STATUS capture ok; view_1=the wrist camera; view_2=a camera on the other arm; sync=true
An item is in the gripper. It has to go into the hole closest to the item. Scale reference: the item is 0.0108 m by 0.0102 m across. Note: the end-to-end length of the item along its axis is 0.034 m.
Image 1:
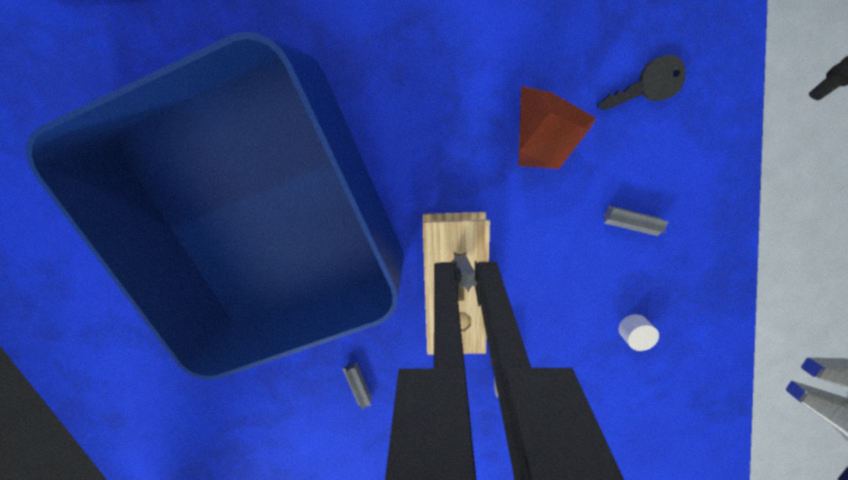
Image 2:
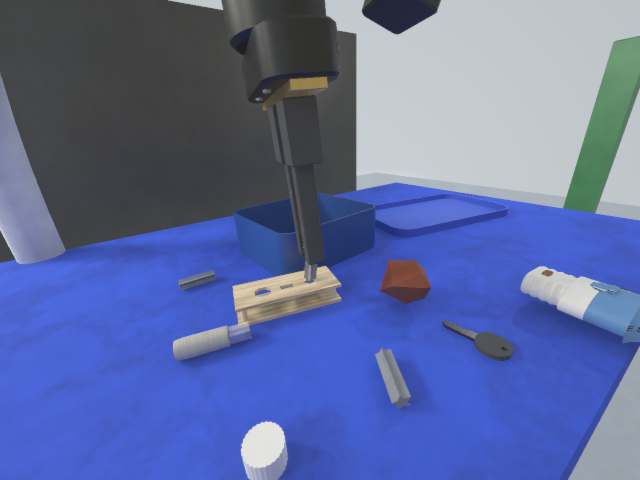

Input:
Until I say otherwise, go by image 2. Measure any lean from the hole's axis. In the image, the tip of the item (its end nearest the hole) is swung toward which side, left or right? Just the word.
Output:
left

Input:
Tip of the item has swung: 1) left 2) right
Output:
1
